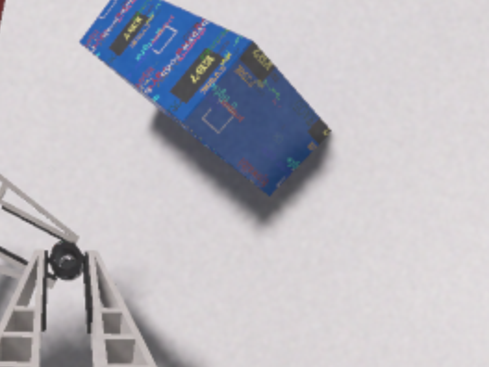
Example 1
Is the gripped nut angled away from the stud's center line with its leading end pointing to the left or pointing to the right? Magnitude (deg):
0°
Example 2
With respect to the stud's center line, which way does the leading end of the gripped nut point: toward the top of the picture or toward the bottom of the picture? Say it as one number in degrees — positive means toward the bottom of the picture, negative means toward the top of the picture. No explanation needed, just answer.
0
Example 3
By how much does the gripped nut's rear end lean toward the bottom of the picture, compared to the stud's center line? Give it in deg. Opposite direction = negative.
0
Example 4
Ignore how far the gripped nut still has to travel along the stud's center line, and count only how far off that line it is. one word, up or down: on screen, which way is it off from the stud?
up
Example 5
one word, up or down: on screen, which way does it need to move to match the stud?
down
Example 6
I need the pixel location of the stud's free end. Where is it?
(70, 268)
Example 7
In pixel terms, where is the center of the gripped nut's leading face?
(65, 258)
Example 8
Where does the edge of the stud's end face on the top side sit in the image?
(70, 259)
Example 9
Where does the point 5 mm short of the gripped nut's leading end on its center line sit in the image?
(66, 259)
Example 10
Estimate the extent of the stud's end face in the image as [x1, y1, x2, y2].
[60, 259, 79, 278]
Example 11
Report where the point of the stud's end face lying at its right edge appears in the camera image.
(79, 268)
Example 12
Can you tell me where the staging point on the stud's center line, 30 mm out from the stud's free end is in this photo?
(73, 278)
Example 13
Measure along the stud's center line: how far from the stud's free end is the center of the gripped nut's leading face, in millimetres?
Hard to tell from nearly end-on: probably 0 to 12 mm. A look from the side would settle it.
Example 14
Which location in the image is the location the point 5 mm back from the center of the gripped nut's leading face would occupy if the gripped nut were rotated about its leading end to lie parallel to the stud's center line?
(66, 259)
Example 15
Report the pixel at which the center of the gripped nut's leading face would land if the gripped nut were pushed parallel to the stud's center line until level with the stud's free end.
(65, 258)
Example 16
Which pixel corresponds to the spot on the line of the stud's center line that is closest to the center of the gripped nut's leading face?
(70, 268)
